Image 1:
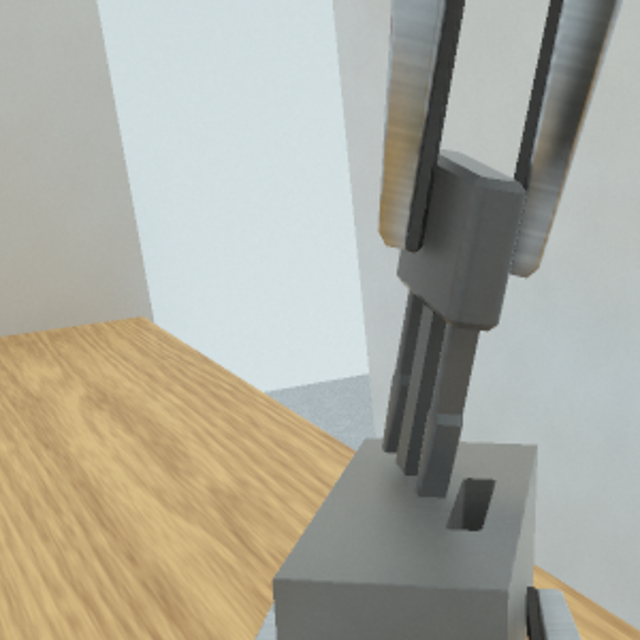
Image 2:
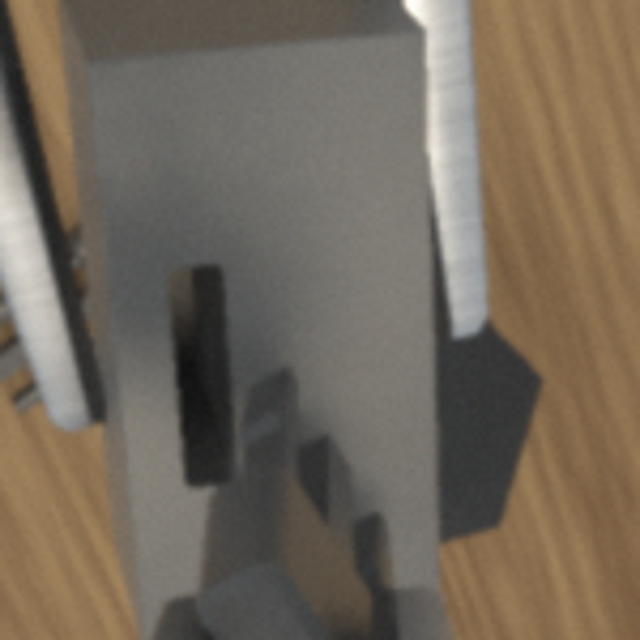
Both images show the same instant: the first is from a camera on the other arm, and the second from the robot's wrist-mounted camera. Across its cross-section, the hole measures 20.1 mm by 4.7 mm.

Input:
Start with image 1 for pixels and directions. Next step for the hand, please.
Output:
Tilt the held part's rear end 11° left, pivoting on its tip. Twist it 27° clockwise, as seen from its rear end. Shift the held part 8.1 mm right and 9.2 mm closer to the camera. Then guide it straight in.
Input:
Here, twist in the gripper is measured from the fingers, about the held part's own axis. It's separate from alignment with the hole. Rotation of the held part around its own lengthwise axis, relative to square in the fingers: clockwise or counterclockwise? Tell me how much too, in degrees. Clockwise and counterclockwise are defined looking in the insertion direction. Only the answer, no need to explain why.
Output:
Counterclockwise, 27°
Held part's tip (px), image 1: [412, 471]
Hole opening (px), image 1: [472, 503]
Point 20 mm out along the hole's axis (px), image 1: [473, 353]
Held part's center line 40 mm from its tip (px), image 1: [468, 172]
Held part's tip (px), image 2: [319, 458]
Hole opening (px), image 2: [203, 379]
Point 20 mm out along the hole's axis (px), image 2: [241, 481]
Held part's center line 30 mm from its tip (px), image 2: [317, 632]
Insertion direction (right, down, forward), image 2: [-0.21, -0.49, 0.85]
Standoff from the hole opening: 1.3 mm
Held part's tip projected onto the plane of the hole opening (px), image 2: [316, 452]
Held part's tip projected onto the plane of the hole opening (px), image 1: [412, 480]
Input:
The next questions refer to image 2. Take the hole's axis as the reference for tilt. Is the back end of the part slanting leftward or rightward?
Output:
It slants leftward.
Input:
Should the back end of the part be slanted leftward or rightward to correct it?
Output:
It should be slanted rightward.
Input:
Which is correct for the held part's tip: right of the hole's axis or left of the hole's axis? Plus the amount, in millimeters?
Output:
Right, 6.5 mm
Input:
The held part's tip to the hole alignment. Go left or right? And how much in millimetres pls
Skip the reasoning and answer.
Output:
Left, 6.5 mm
